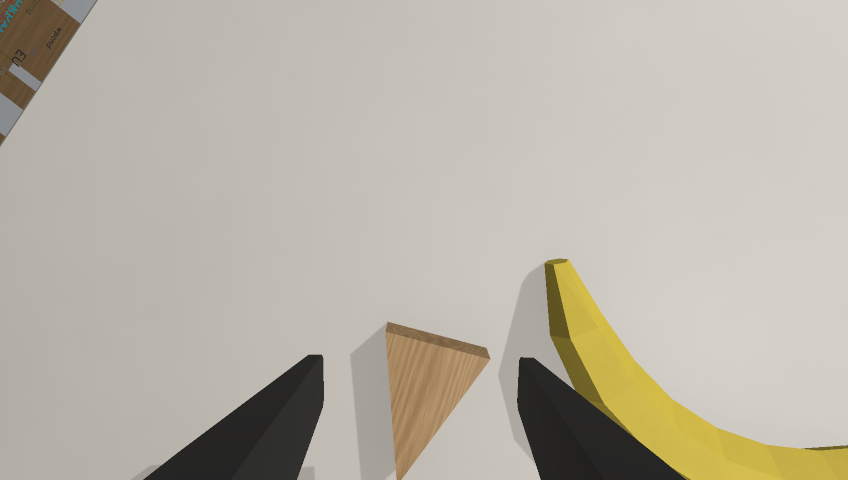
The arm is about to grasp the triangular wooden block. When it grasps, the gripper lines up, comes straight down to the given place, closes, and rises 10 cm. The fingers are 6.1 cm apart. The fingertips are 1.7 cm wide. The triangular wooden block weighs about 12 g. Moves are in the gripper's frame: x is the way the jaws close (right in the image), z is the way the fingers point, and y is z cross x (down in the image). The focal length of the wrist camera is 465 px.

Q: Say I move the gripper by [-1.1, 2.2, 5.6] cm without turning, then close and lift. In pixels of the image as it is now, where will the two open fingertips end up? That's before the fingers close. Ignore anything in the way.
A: [326, 369] and [464, 371]

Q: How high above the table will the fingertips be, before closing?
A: 0.6 cm

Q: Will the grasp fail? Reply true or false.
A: true
